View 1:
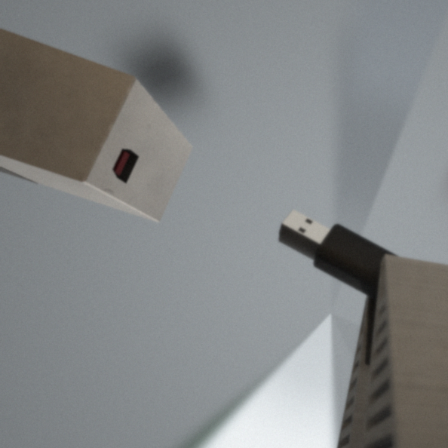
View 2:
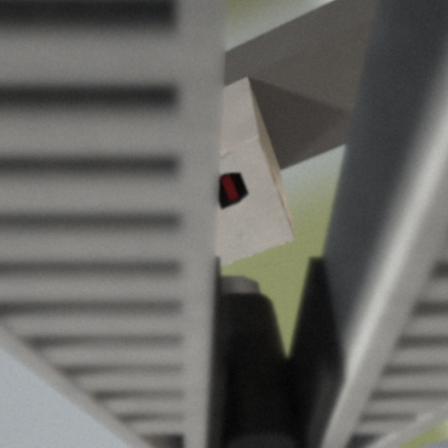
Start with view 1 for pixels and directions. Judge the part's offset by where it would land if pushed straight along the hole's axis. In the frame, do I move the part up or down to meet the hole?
up
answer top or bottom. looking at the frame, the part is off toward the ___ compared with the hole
bottom
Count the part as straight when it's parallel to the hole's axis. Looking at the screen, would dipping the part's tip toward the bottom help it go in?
Yes
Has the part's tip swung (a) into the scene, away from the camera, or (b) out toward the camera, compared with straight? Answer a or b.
a
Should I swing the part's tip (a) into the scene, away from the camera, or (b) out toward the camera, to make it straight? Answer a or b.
b
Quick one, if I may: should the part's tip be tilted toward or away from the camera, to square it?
Toward
